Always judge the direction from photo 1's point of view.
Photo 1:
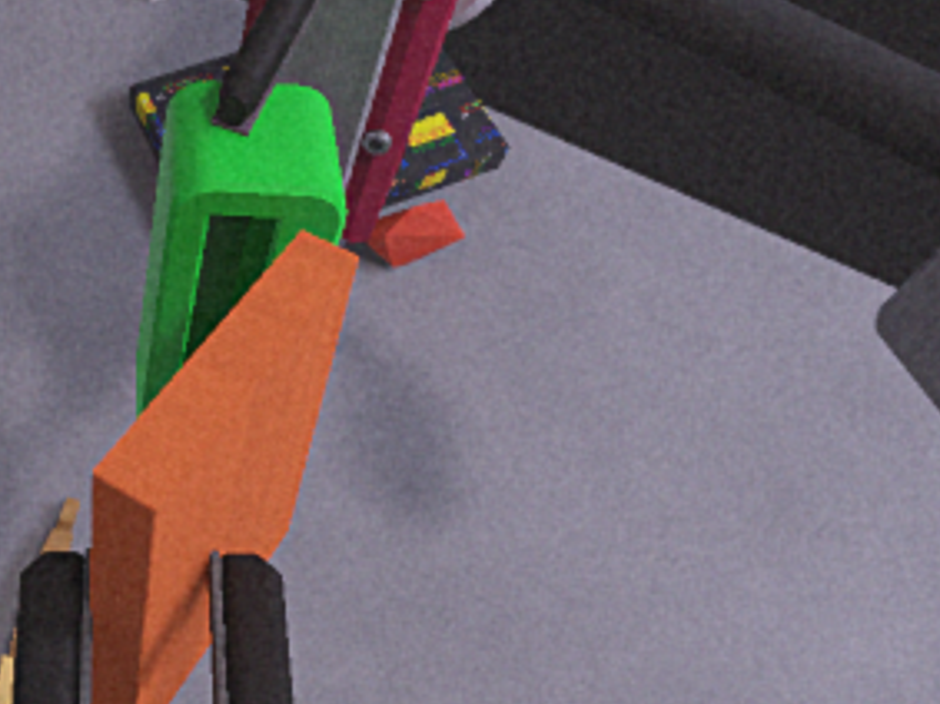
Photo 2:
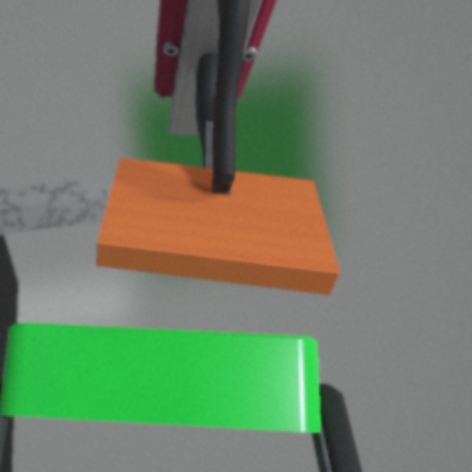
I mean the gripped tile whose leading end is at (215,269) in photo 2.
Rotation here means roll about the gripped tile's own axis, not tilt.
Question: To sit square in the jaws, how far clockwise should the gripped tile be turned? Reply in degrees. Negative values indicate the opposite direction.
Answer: -1.6
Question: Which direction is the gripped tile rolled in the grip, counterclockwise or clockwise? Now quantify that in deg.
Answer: 1.6° clockwise
